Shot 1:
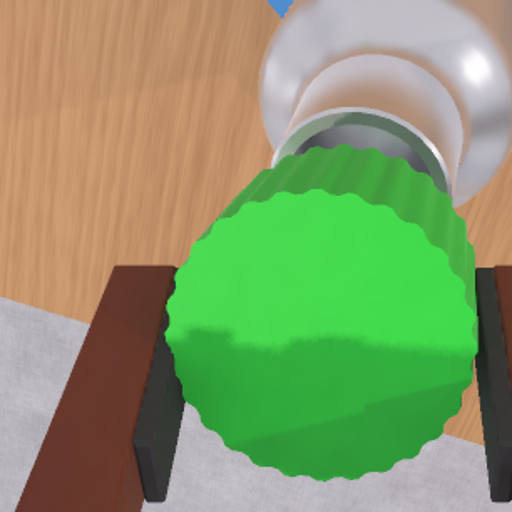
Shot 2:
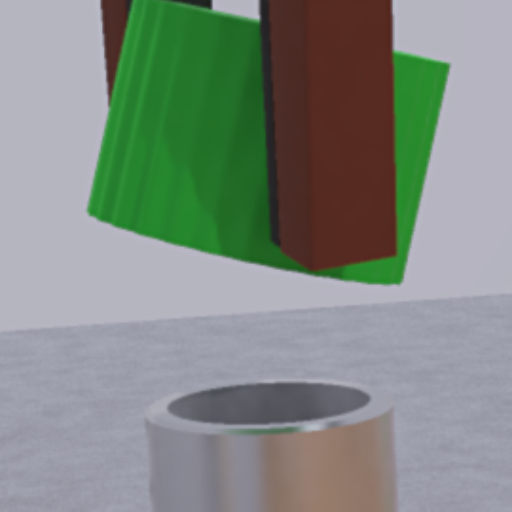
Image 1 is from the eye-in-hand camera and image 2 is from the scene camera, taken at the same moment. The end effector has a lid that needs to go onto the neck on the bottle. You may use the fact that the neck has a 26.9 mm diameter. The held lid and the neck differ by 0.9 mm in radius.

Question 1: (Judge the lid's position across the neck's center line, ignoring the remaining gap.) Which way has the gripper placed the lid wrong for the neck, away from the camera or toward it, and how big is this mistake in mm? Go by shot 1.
Away from the camera, 1.9 mm.

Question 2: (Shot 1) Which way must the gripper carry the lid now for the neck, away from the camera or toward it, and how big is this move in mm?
Toward the camera, 1.9 mm.

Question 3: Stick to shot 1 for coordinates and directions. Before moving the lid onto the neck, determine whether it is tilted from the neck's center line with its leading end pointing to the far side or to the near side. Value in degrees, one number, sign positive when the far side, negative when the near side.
15.9

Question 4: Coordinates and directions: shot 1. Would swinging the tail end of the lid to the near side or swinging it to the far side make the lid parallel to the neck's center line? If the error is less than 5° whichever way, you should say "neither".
Far side

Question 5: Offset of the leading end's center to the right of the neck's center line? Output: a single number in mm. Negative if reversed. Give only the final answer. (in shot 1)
1.4
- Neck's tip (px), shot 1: (359, 194)
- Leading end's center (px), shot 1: (344, 274)
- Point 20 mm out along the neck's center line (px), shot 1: (334, 270)
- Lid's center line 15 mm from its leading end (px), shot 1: (330, 314)
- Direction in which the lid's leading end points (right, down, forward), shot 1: [0.09, -0.33, 0.94]
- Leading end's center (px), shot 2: (243, 246)
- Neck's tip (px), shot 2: (268, 402)
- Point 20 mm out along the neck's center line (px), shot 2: (258, 219)
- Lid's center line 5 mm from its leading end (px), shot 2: (253, 201)
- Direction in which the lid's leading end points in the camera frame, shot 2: [-0.21, 0.98, 0.02]
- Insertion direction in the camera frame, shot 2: [0.06, 1.00, 0.06]
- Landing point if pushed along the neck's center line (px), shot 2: (252, 406)
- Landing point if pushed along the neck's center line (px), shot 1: (365, 208)
